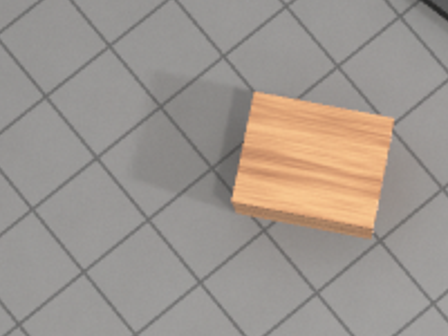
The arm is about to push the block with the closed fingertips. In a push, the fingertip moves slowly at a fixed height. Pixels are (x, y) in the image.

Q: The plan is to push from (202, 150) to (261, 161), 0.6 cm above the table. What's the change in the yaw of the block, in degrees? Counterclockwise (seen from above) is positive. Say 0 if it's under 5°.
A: 0
